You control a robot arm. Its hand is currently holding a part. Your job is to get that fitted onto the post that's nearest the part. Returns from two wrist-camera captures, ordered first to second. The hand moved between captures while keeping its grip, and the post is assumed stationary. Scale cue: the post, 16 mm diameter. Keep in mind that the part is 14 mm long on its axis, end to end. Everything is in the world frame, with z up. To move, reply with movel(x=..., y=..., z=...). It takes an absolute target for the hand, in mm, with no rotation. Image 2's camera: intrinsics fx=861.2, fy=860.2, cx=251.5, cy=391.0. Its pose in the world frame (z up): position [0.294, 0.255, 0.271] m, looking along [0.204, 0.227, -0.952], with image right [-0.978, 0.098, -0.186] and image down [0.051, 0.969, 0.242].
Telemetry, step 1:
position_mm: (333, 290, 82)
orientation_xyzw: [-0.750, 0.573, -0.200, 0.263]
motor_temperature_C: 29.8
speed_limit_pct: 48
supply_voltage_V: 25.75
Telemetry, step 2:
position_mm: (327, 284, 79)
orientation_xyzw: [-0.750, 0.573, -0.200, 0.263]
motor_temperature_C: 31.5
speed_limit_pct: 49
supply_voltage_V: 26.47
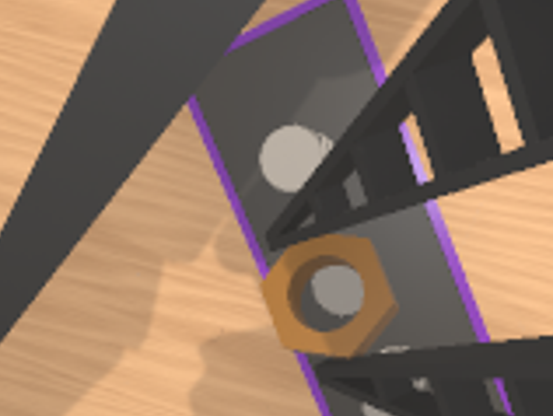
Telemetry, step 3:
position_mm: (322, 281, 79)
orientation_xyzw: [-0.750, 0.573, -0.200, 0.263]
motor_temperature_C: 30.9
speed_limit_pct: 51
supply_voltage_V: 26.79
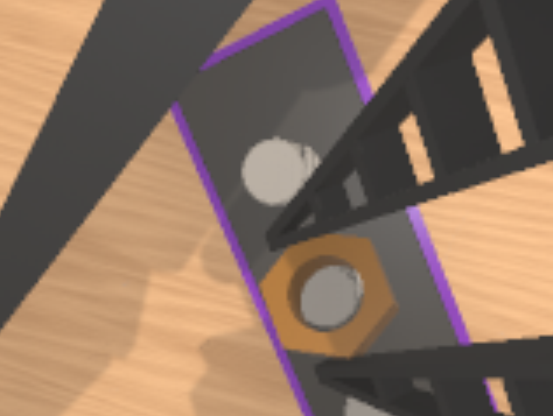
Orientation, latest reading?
[-0.750, 0.573, -0.200, 0.263]

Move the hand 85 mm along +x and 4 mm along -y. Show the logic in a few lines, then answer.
Now at (322, 281, 79)
Move by (85, -4, 0)
x: 322 + 85 = 407
y: 281 - 4 = 277
z: 79 + 0 = 79
So: movel(x=407, y=277, z=79)

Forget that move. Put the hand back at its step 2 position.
movel(x=327, y=284, z=79)
